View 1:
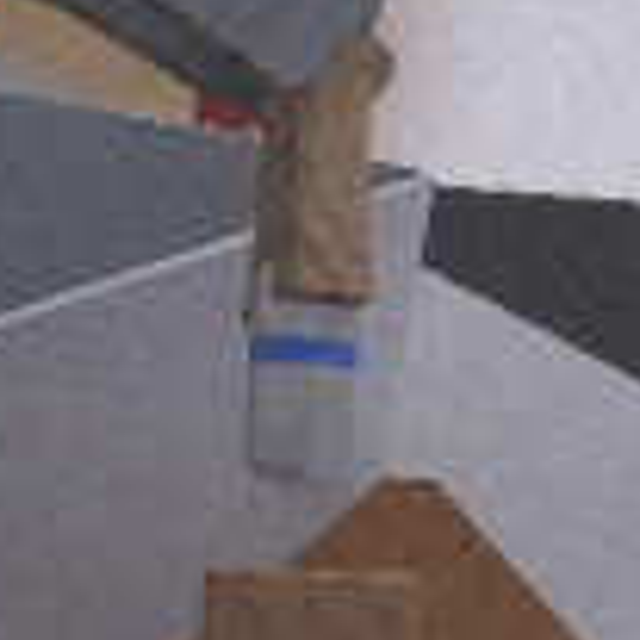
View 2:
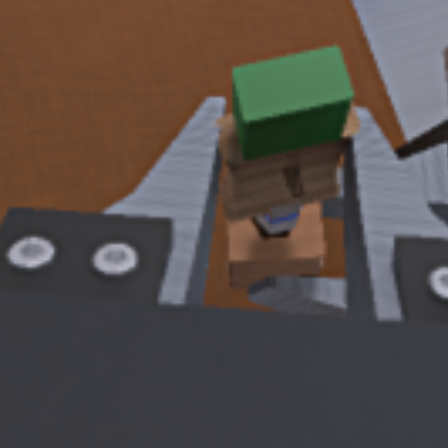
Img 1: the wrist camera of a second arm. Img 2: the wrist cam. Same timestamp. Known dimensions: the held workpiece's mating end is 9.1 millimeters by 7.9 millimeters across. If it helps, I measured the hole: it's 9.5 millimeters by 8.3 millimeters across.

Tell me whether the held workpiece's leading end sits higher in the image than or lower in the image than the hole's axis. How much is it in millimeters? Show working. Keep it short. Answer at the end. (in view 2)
Tip at (277, 212), hole at (274, 215)
Gap along the axis ≈ 7.3 mm
Pushed straight in, it lands at (276, 222)
Its miss has a component of 7.3 px down in the image
Scale that way ≈ 5.36 px/mm
Offset = 7.3 / 5.36 = 1.4 mm
=> lower, 1.4 mm
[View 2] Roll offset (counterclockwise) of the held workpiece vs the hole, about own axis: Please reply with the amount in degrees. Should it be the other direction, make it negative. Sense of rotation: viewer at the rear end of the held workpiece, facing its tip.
11
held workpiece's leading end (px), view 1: (295, 479)
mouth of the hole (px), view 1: (308, 571)
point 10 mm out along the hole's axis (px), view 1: (314, 447)
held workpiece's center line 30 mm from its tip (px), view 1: (313, 116)
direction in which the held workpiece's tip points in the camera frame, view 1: [-0.05, 0.99, -0.09]
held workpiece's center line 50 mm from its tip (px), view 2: (289, 111)
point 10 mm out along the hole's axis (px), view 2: (275, 200)
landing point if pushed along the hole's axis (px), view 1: (291, 570)
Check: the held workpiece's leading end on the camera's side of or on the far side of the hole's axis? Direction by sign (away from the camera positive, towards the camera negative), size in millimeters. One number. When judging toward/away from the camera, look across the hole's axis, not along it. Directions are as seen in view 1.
-0.3
